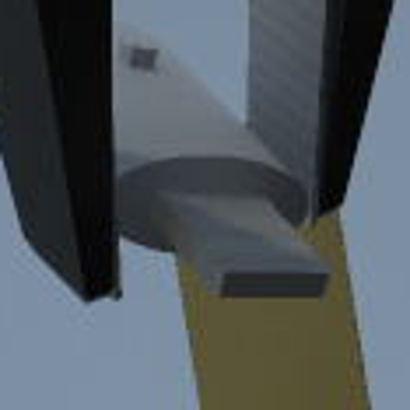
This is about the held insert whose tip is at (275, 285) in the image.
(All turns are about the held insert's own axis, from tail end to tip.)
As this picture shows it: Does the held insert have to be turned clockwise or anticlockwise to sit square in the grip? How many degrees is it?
anticlockwise, 16°
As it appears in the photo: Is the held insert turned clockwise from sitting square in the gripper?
yes
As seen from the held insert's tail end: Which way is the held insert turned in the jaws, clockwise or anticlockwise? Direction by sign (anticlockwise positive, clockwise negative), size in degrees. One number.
16
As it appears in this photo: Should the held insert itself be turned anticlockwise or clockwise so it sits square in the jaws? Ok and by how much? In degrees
anticlockwise, 16°
